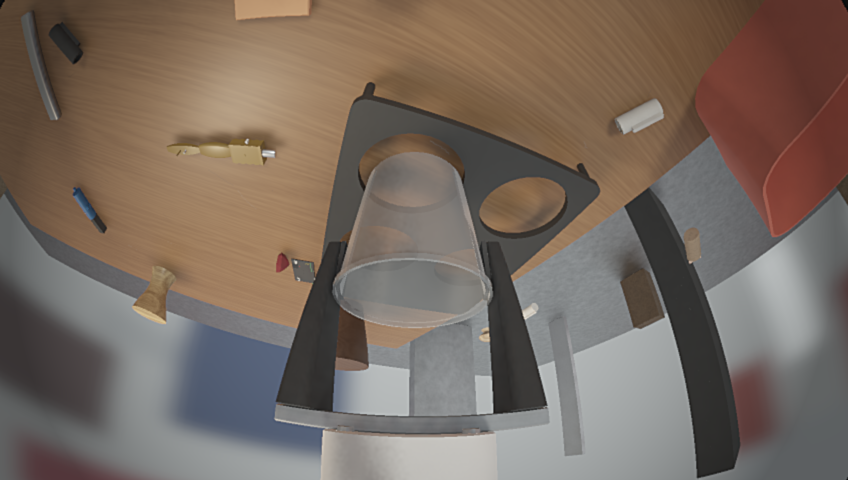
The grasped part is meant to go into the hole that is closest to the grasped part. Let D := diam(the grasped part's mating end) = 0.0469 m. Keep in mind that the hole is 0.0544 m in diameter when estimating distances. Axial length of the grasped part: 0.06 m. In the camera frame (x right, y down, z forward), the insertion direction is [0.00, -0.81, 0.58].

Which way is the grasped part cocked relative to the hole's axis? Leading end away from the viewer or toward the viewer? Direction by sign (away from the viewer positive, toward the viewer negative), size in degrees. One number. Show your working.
If it were straight, the grasped part would be seen about 44° from end-on
It's seen about 44° from end-on
Its tail end leans 44 - 44 = 0°
Answer: 0
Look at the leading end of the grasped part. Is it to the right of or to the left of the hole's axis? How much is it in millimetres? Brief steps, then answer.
Leading end at (414, 189), hole at (411, 178)
Gap along the axis ≈ 6.0 mm
Pushed straight in, it lands at (415, 181)
Its miss has a component of 4.0 px to the right
Scale that way ≈ 1.97 px/mm
Offset = 4.0 / 1.97 = 2.0 mm
Answer: right, 2.0 mm
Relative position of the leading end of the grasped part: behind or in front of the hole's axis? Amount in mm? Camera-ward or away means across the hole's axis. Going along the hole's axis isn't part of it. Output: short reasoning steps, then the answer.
Leading end at (414, 189), hole at (411, 178)
Gap along the axis ≈ 6.0 mm
Pushed straight in, it lands at (415, 181)
Its miss has a component of 3.0 px away from the viewer
Scale that way ≈ 1.44 px/mm
Offset = 3.0 / 1.44 = 2.1 mm
Answer: behind, 2.1 mm
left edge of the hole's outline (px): (358, 177)
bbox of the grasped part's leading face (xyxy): [368, 152, 461, 219]
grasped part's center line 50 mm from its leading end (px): (412, 278)
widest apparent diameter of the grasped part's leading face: 94 px
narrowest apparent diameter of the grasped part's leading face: 67 px
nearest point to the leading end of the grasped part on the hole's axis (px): (410, 186)
